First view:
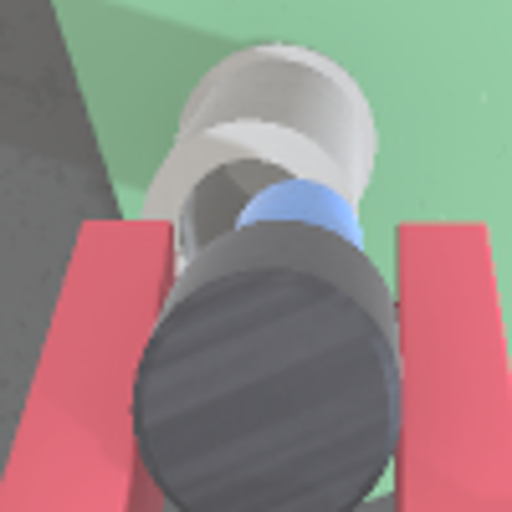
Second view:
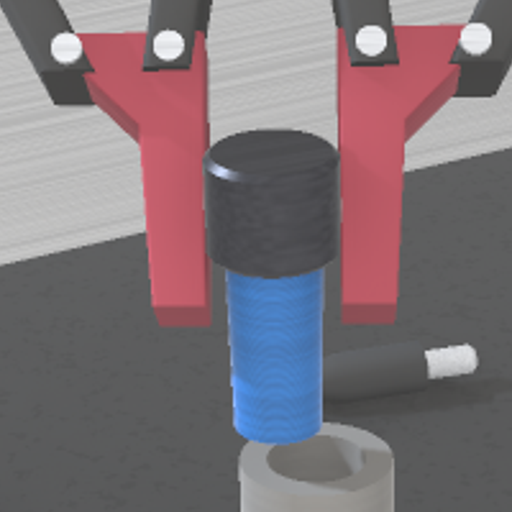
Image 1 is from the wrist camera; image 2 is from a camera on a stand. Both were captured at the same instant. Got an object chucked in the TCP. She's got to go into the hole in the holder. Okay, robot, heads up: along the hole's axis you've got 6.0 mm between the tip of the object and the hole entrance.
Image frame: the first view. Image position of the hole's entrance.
[249, 229]

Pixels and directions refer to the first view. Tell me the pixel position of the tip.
[297, 243]

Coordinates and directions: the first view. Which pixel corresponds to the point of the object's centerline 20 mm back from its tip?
[286, 305]

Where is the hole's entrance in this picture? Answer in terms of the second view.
[316, 458]

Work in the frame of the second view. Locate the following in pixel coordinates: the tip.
[278, 423]

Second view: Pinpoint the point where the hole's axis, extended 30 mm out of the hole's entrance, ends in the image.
[312, 276]

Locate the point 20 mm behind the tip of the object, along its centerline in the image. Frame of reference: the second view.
[275, 302]

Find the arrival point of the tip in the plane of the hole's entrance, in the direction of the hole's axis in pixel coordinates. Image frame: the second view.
[279, 459]

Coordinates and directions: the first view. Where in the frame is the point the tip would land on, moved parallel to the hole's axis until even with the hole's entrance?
[300, 228]

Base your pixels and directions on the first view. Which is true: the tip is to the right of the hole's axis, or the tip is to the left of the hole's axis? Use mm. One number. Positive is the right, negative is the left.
5.3

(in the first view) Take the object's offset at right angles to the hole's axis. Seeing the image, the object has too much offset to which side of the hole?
The right

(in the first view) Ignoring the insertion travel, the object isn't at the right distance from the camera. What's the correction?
Move it farther from the camera.
